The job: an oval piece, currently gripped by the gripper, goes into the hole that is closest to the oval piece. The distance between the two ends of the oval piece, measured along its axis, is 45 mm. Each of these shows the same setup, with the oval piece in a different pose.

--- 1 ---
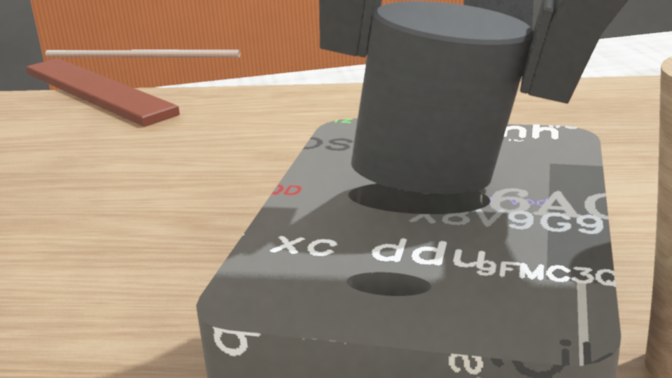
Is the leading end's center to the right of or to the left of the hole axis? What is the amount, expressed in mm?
0.8 mm right

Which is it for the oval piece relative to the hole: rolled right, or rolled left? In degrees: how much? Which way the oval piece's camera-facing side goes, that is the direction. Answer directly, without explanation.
12 deg right

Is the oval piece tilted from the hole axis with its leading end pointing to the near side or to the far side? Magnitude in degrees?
13 deg to the far side
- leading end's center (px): (420, 173)
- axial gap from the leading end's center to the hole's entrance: 5.3 mm

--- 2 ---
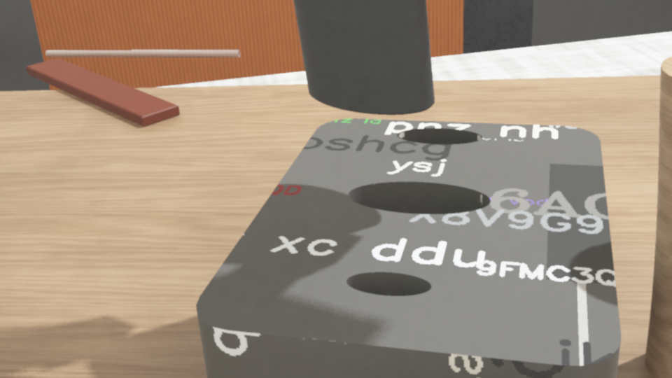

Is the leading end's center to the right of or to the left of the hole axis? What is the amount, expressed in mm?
11.8 mm left

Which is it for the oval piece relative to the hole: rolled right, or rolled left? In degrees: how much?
24 deg left

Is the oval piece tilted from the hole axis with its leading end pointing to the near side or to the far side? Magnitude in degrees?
3 deg to the far side
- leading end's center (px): (369, 98)
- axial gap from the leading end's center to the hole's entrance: 26.5 mm
